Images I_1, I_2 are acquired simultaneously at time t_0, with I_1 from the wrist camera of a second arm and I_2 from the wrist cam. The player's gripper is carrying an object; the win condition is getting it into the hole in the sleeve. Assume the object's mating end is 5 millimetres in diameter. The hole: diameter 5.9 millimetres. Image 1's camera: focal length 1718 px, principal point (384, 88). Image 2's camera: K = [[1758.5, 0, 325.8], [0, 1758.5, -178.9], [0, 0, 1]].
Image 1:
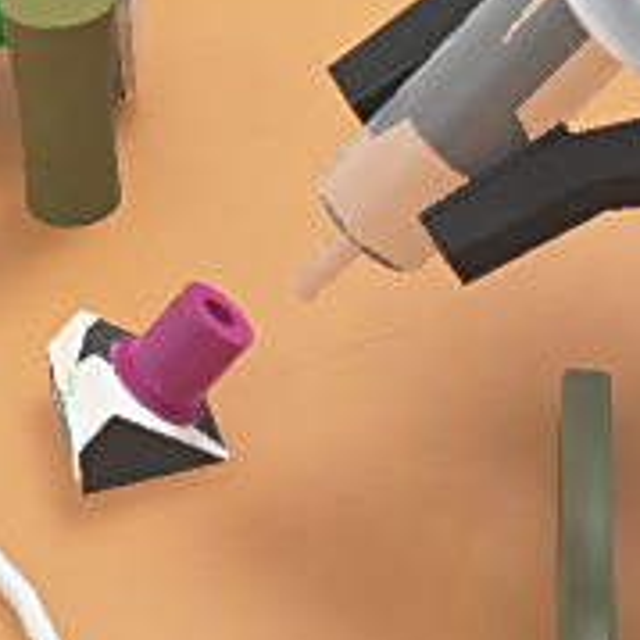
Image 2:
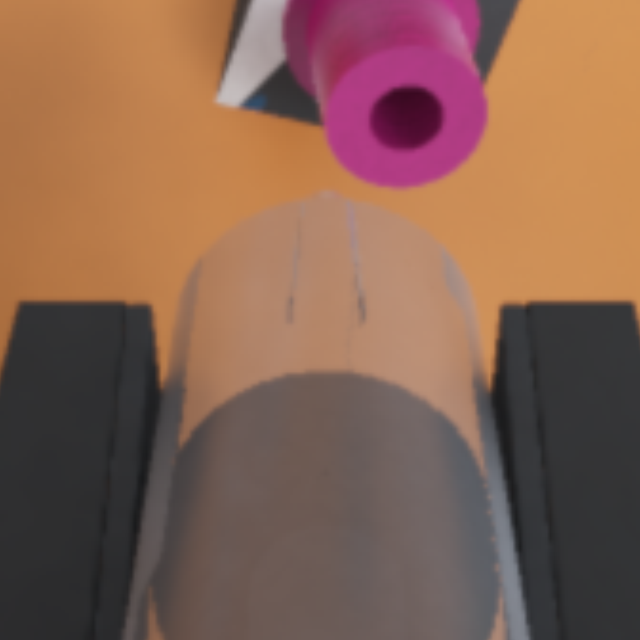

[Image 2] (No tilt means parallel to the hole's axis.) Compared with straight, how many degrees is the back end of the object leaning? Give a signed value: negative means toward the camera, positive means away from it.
-9°
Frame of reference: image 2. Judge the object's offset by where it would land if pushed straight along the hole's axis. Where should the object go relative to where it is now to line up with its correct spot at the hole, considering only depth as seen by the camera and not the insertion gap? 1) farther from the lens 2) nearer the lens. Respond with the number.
1
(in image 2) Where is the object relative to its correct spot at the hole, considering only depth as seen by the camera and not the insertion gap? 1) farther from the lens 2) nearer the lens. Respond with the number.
2
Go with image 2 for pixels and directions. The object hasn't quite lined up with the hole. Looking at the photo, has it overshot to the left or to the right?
It has overshot to the left.
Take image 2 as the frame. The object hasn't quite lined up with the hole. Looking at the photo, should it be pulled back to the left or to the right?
It should be pulled back to the right.
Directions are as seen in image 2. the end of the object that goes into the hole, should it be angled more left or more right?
left
